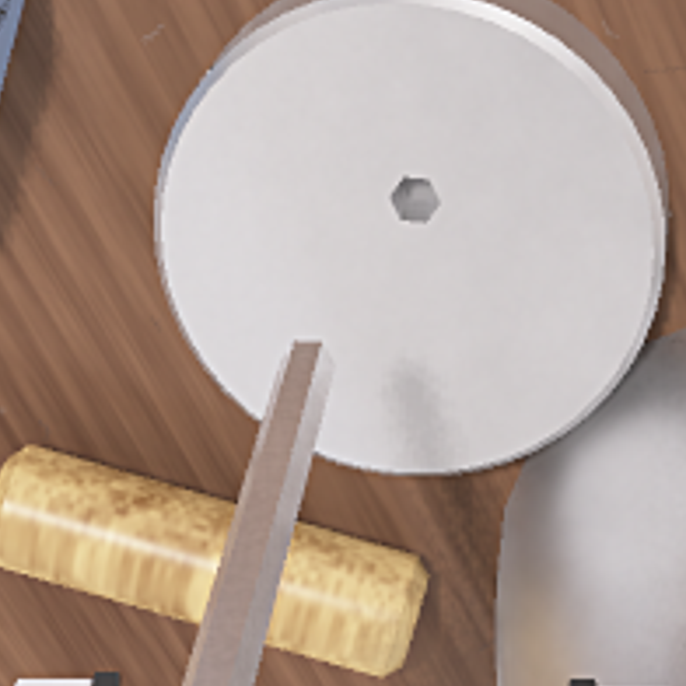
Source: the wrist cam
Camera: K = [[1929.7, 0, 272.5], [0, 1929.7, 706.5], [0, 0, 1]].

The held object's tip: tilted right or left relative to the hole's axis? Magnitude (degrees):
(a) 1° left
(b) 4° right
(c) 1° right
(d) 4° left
d

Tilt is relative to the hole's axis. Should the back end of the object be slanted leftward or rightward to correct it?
It should be slanted leftward.

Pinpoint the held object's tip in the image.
[308, 361]

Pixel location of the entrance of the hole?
[415, 200]

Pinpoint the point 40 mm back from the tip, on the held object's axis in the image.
[234, 625]

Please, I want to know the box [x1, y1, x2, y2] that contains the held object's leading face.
[282, 338, 334, 383]

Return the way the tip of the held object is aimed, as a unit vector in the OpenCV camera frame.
[0.15, -0.62, 0.77]

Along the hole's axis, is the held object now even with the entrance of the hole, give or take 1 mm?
No

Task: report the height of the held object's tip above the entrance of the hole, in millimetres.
38 mm

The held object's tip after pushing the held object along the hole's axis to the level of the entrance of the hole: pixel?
[377, 196]

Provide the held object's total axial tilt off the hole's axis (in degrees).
4°
